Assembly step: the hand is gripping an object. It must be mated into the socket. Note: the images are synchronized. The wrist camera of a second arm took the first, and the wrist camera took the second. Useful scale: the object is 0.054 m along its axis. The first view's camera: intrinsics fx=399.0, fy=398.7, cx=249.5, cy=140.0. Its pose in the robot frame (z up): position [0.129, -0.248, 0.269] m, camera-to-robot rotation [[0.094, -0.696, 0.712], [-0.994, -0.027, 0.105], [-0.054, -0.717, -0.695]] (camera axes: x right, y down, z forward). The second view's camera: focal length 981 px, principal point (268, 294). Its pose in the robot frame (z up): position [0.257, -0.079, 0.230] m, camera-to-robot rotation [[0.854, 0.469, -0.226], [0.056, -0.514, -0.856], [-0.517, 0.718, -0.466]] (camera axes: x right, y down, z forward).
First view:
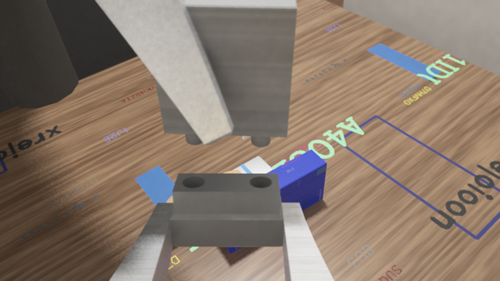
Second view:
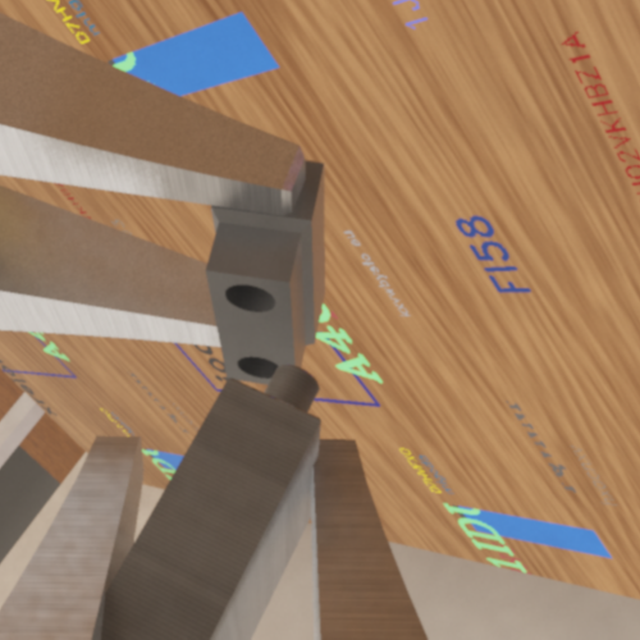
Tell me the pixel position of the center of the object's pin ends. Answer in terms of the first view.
(228, 141)
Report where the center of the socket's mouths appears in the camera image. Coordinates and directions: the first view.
(227, 182)
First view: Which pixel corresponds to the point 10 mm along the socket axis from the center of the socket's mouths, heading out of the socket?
(226, 157)
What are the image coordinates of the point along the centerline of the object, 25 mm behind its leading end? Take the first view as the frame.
(225, 83)
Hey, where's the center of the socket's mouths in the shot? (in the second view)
(255, 335)
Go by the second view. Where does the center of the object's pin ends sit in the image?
(298, 407)
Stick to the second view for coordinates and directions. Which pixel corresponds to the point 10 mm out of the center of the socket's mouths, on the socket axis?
(242, 387)
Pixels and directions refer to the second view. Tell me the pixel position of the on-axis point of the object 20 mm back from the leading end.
(242, 515)
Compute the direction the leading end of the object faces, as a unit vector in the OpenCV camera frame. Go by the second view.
[0.45, -0.78, 0.44]
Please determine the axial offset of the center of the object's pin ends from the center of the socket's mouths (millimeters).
11.9
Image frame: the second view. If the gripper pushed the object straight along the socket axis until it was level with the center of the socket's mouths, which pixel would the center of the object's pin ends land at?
(311, 344)
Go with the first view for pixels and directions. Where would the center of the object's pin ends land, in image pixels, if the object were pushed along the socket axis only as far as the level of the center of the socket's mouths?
(228, 169)
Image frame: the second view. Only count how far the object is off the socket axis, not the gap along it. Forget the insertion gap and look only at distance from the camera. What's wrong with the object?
Too close to the camera.
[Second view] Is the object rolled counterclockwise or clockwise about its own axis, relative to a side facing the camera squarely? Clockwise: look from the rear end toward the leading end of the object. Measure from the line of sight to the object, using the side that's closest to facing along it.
Counterclockwise
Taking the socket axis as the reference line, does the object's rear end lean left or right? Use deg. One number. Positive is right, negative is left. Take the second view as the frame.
-15
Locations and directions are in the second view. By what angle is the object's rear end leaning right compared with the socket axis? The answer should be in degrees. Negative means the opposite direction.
-15
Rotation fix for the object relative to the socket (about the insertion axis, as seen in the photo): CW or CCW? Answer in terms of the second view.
CCW
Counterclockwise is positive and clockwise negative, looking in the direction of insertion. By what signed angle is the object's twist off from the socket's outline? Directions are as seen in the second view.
-3°
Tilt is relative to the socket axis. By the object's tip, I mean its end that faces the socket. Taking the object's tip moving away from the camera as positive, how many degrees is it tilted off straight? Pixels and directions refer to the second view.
-2°
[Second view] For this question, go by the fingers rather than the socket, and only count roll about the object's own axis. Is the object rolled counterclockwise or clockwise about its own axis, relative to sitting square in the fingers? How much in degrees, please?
0°
